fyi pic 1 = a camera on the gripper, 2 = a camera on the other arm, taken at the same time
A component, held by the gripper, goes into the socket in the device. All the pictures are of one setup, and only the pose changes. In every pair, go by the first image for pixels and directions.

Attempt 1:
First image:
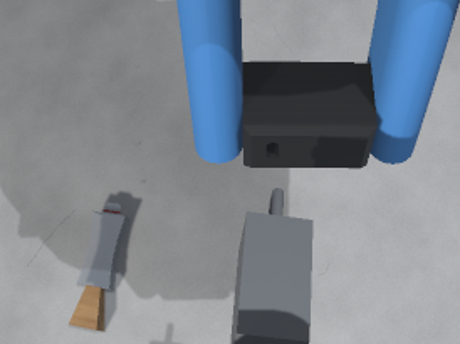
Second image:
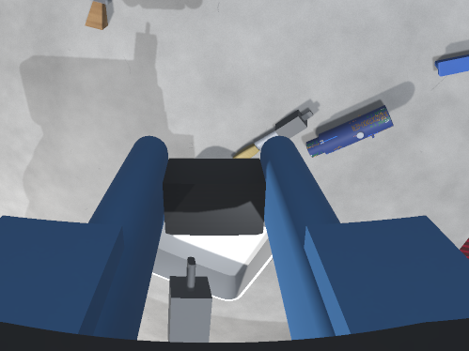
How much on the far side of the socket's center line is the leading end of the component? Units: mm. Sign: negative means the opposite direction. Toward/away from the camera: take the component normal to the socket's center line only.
-2.3
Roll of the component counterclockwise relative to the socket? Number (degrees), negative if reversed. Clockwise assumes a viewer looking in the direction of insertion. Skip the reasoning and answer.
-7
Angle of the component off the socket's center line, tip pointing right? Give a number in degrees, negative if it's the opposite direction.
3

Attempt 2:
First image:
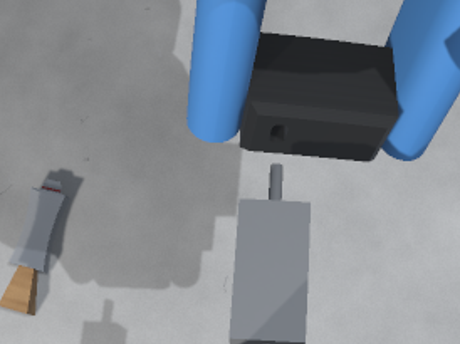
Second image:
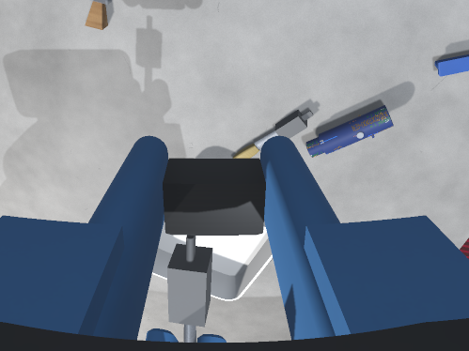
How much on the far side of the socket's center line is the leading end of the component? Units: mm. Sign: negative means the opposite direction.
3.2
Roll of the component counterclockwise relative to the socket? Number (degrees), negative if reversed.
8
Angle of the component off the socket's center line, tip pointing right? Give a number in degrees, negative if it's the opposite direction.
2

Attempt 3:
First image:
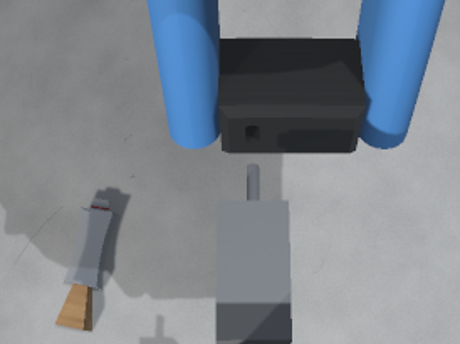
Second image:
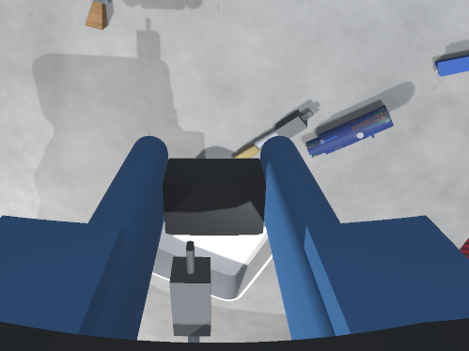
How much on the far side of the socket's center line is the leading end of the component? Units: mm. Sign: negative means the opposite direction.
0.0
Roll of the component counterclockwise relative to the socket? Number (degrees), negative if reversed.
0
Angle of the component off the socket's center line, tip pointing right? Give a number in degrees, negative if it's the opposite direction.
0

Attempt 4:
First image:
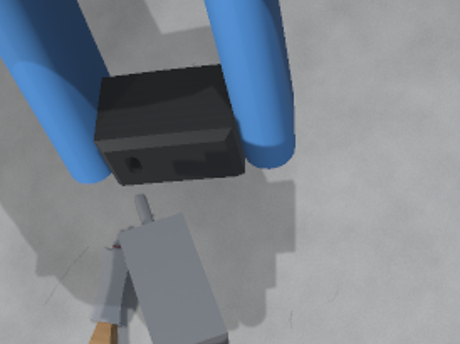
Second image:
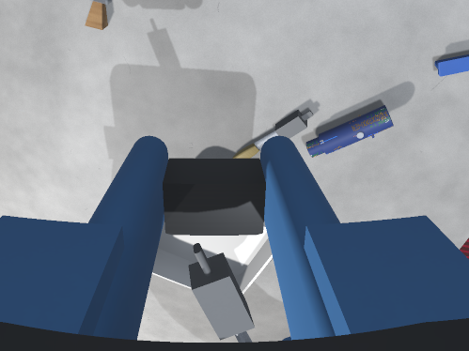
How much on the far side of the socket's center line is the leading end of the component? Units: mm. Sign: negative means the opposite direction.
-0.8
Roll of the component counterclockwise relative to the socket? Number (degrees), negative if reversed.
-8
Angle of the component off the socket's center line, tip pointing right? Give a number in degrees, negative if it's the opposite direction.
-19

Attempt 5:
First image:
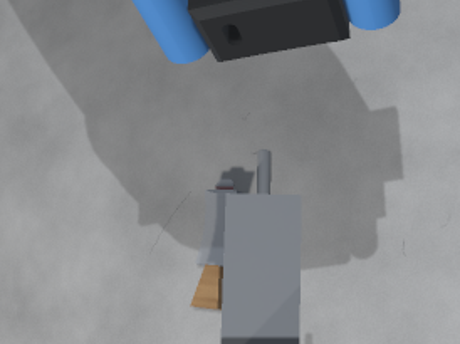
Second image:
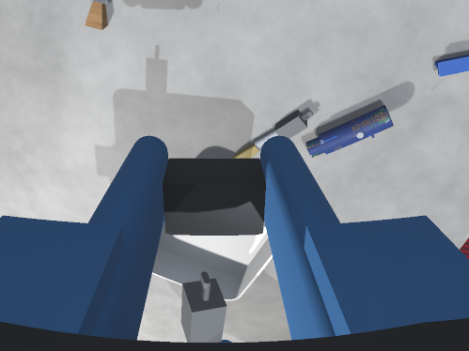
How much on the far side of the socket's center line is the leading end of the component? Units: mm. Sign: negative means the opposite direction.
2.9
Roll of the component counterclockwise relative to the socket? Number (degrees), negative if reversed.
-17
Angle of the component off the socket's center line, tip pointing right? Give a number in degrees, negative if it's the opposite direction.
1

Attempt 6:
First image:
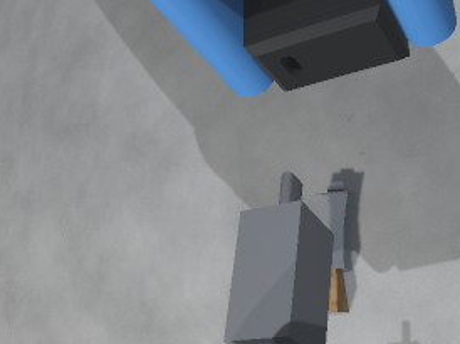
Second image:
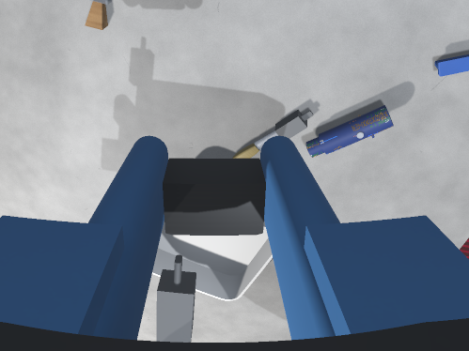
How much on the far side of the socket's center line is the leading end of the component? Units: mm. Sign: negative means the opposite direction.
8.6
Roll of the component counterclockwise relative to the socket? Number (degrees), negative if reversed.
2
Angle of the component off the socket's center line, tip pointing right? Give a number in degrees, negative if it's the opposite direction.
6
